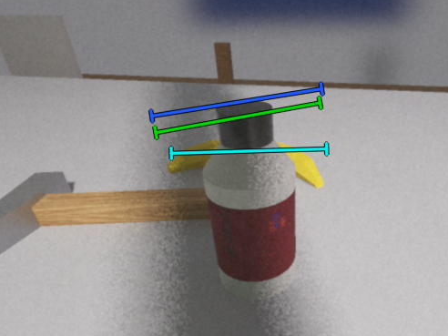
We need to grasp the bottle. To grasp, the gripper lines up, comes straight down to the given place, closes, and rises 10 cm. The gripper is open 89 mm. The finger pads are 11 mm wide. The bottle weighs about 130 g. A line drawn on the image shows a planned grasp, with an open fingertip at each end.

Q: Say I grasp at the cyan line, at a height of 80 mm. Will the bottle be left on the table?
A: Yes.
